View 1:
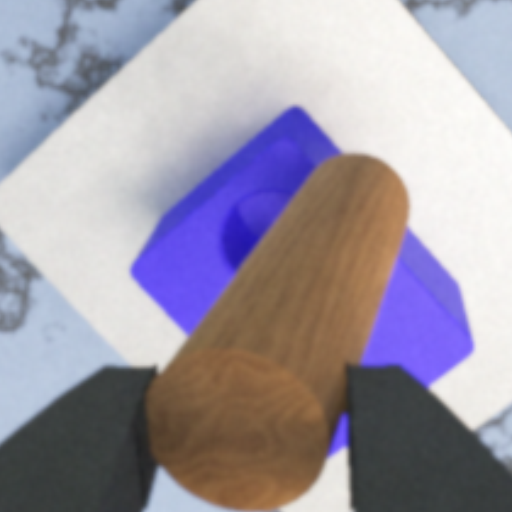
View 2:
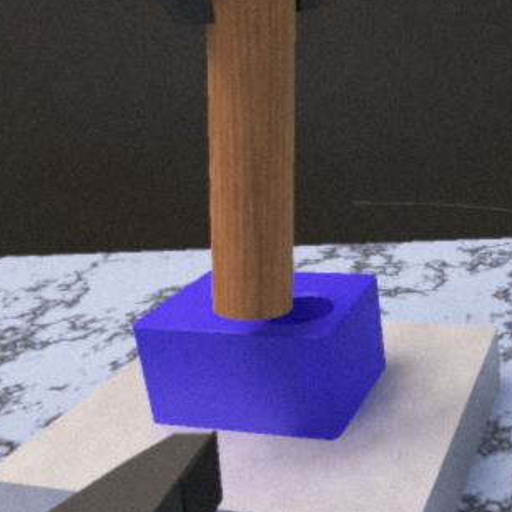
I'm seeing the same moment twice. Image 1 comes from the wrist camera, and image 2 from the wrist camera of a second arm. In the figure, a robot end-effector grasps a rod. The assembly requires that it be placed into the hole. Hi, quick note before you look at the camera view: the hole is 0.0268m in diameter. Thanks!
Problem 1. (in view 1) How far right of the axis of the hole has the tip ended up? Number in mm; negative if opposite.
+18.8
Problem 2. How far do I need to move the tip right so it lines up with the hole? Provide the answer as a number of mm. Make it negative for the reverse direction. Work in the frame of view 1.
-18.8
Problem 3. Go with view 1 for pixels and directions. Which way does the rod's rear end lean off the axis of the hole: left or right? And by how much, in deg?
Left, 8°
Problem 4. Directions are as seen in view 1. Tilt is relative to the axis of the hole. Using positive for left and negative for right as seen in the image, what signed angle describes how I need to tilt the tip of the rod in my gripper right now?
8°
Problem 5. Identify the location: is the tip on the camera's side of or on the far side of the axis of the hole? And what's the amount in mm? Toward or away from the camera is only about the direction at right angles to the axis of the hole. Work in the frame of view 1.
Camera's side, 17.0 mm
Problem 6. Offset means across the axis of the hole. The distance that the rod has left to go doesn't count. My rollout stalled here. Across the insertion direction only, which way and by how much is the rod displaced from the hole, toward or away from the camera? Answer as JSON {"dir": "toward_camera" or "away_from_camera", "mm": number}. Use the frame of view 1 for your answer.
{"dir": "toward_camera", "mm": 17.0}
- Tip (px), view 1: (356,205)
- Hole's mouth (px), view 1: (273,243)
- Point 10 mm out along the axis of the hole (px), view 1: (270,256)
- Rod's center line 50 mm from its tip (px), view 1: (316,281)
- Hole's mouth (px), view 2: (298,308)
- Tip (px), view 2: (253,306)
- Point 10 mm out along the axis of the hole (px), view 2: (294,283)
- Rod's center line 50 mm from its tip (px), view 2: (252,159)
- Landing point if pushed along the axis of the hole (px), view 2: (258,338)
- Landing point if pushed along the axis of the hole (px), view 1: (356,191)
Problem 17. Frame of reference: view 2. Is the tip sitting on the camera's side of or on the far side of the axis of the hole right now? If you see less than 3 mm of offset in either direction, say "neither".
Camera's side
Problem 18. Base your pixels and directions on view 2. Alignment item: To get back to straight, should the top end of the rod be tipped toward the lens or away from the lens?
The top end should be tipped 3° toward the lens.
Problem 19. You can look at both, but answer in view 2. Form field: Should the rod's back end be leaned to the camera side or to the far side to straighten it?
The back end should be leaned 3° to the camera side.
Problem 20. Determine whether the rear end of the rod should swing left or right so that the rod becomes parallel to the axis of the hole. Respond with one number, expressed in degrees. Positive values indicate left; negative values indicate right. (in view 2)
+8
